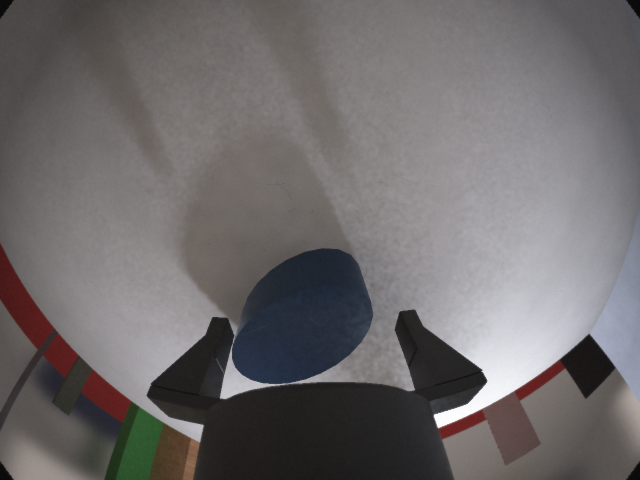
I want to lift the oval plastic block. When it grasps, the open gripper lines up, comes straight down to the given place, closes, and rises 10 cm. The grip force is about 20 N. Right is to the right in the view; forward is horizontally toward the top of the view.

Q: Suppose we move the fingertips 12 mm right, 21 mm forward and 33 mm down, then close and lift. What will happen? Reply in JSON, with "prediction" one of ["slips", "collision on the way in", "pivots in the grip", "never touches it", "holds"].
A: {"prediction": "slips"}
